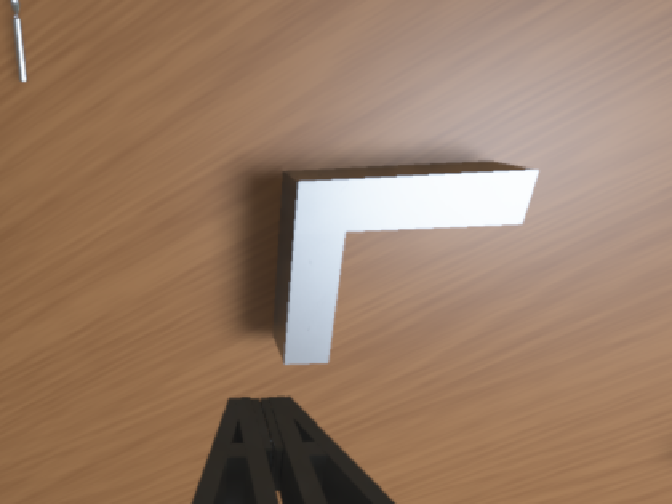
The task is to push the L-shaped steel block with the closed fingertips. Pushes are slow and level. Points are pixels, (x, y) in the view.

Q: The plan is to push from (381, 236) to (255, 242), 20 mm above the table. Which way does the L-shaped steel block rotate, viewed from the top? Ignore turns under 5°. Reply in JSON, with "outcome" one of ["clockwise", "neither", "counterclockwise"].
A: {"outcome": "neither"}
